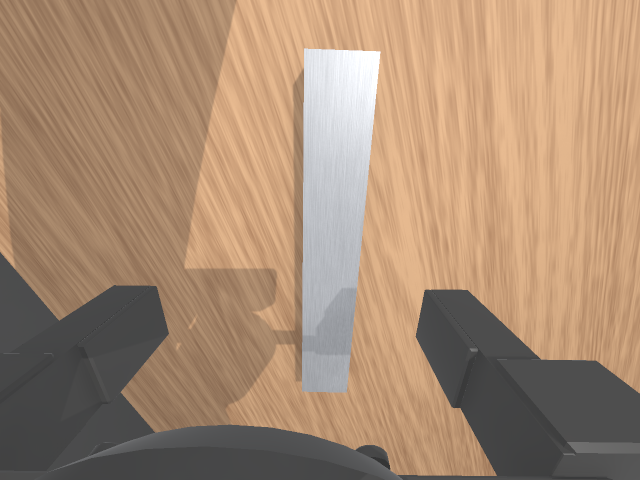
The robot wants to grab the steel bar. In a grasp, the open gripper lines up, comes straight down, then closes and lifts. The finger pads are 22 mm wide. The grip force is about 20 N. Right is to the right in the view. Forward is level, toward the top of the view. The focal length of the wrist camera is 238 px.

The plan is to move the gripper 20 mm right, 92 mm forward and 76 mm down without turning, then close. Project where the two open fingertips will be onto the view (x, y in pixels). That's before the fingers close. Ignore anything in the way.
[248, 81] and [425, 83]

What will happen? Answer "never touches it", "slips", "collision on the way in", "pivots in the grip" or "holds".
pivots in the grip
